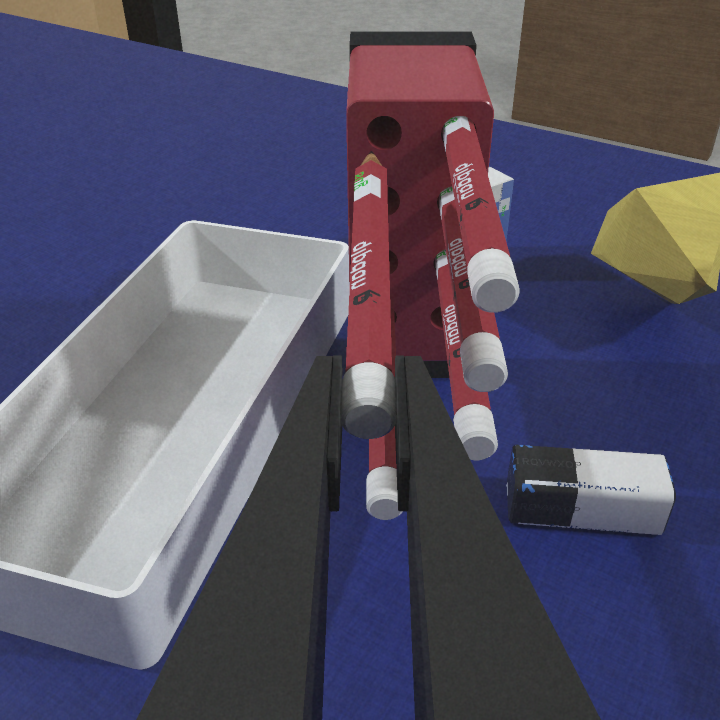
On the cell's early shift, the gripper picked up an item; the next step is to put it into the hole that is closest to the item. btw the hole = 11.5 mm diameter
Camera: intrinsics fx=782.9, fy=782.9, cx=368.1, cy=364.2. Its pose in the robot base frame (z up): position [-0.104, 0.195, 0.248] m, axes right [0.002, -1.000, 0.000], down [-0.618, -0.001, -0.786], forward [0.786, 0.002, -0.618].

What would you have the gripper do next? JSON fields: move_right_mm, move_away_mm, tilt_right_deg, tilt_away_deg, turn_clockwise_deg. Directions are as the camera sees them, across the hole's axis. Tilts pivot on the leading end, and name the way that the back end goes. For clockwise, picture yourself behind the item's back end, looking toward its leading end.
{"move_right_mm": 4.2, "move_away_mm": -3.6, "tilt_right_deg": 0, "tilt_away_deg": 0, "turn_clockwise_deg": 0}
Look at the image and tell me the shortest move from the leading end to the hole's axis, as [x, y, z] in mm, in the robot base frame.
[0.0, -4.1, 3.7]
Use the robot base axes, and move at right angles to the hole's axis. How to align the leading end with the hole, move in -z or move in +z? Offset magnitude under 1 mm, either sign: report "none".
+z
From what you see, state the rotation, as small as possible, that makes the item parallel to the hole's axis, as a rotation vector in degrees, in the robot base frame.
[0, 0, 0]
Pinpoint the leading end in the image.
[371, 152]
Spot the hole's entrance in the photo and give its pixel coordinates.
[384, 133]
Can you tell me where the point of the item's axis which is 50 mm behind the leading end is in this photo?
[370, 228]
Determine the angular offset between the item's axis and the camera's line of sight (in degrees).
23.2°
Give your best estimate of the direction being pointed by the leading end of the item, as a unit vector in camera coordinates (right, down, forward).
[0.01, -0.62, 0.78]
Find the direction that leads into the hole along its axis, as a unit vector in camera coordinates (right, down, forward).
[0.00, -0.62, 0.79]
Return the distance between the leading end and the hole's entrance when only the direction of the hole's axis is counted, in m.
0.007 m
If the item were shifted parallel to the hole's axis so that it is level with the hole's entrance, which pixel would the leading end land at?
[371, 143]
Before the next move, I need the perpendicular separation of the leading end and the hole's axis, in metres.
0.006 m
